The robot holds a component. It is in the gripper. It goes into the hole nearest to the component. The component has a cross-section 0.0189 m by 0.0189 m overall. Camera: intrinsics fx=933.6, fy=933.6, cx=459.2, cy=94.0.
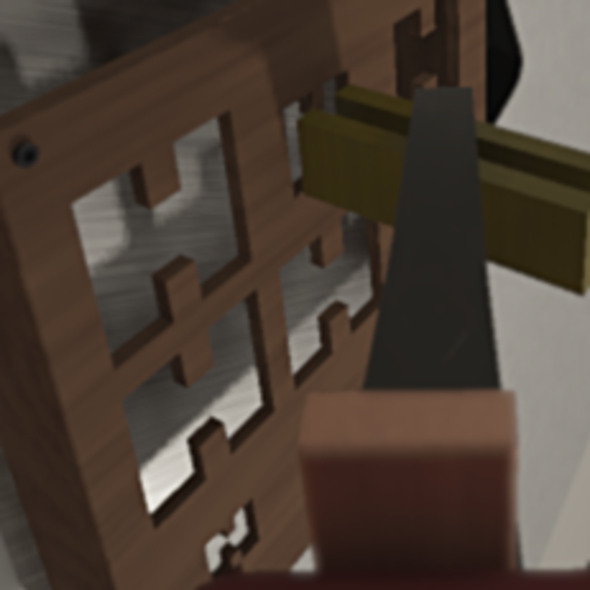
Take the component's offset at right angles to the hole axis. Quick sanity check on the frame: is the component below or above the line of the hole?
Below

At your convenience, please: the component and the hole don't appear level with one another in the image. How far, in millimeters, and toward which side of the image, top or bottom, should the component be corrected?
Toward the top, 0.9 mm
